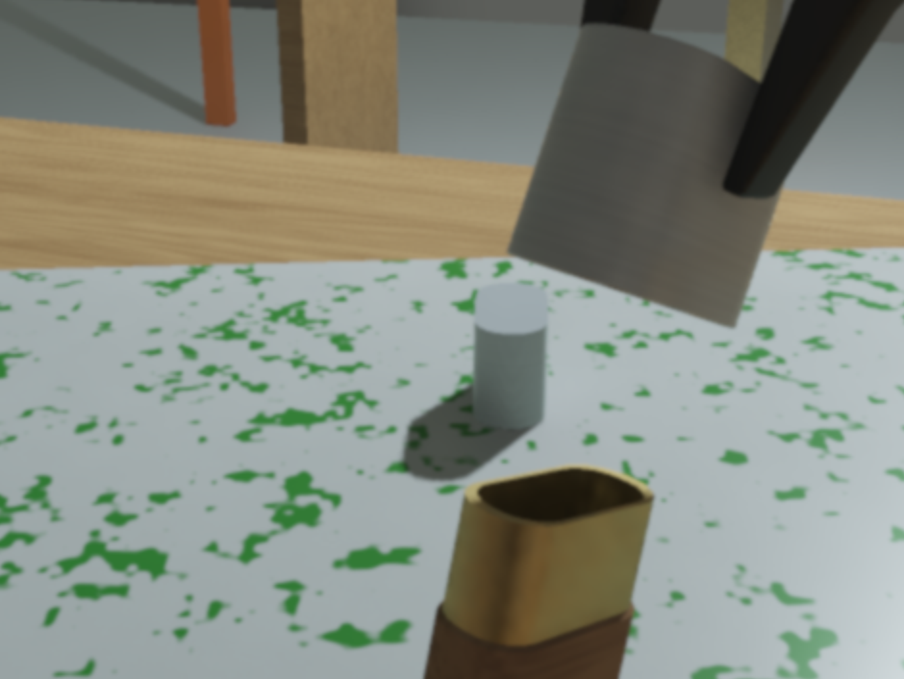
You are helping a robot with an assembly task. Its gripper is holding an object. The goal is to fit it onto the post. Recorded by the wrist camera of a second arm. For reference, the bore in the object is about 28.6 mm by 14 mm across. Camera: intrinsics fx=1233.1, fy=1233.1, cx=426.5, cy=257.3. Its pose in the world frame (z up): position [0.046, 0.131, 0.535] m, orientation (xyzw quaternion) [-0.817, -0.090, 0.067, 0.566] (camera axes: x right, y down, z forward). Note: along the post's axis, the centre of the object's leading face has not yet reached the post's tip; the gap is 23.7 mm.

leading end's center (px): [623, 293]
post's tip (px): [562, 493]
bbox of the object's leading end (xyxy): [505, 254, 734, 330]
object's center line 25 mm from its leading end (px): [696, 77]
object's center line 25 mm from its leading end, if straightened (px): [671, 67]
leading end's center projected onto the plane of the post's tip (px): [581, 494]
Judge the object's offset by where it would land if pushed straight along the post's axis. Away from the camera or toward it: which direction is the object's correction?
Toward the camera.
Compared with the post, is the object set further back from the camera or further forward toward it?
Further back
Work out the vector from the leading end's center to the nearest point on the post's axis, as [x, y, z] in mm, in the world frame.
[-2.0, -1.0, 0.5]
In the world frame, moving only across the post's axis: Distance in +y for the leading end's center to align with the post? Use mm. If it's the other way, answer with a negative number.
-1.0
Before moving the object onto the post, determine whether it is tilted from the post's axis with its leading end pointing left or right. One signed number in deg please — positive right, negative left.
-7
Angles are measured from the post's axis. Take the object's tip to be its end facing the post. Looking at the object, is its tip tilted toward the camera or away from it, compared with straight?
toward
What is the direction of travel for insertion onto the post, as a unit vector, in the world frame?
[-0.14, -0.21, -0.97]
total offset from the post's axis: 2.3 mm
